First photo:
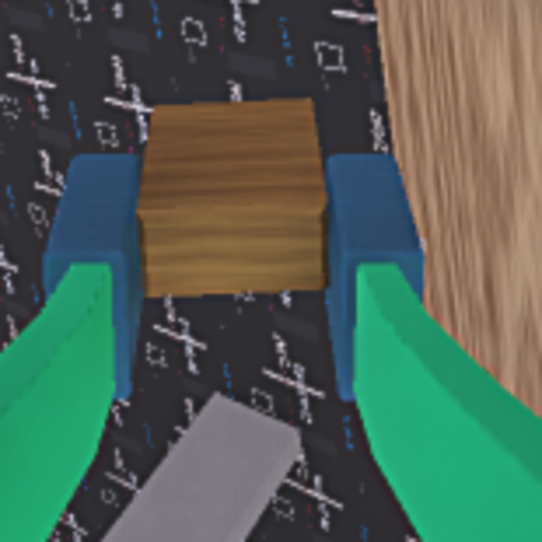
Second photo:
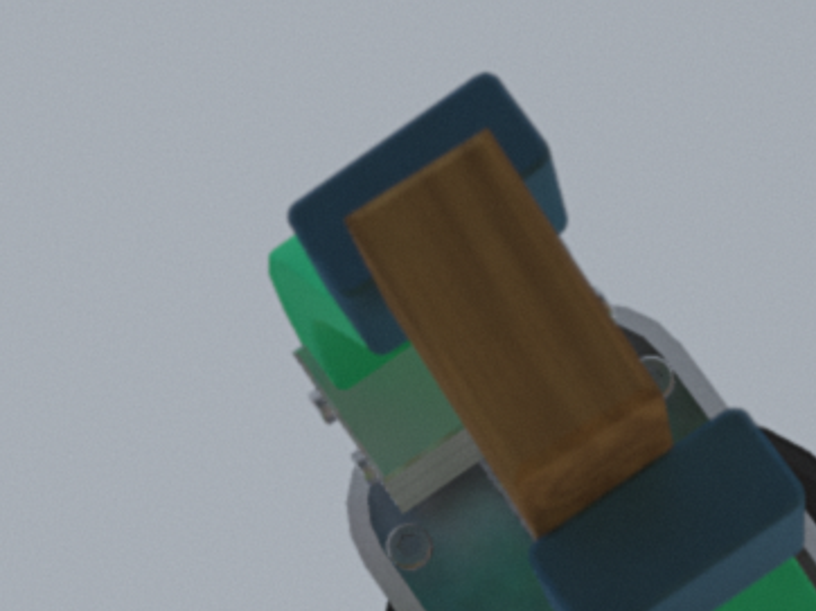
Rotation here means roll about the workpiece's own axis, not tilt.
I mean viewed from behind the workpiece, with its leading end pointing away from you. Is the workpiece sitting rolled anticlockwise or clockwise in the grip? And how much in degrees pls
Anticlockwise, 3 degrees
